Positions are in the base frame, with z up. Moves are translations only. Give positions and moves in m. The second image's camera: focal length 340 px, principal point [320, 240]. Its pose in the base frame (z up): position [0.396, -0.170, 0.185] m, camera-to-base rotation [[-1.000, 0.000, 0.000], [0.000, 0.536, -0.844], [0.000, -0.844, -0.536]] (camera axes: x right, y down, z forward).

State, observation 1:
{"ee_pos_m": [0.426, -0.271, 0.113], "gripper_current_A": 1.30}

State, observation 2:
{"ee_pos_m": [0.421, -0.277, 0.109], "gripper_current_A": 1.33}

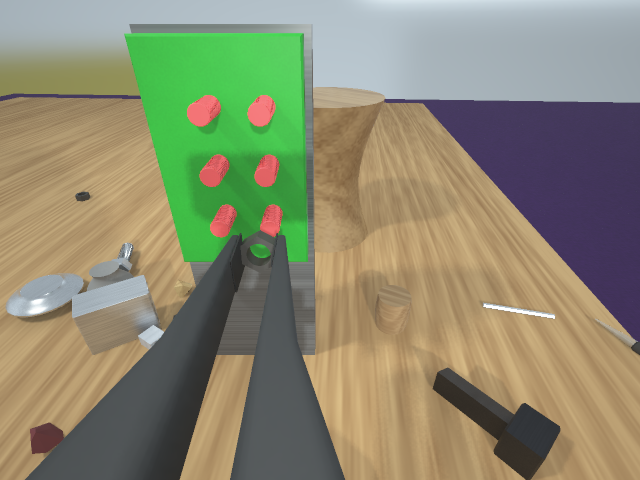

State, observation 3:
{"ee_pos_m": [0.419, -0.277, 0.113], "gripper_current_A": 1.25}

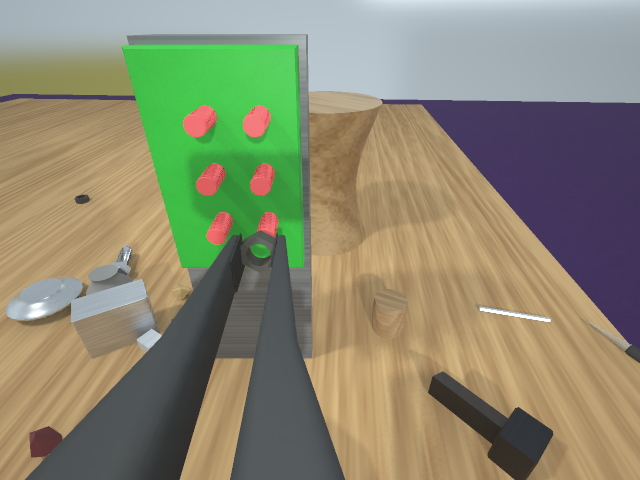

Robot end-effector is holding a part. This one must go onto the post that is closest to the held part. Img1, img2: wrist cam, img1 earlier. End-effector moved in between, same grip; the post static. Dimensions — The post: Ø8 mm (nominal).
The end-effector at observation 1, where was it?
[0.426, -0.271, 0.113]
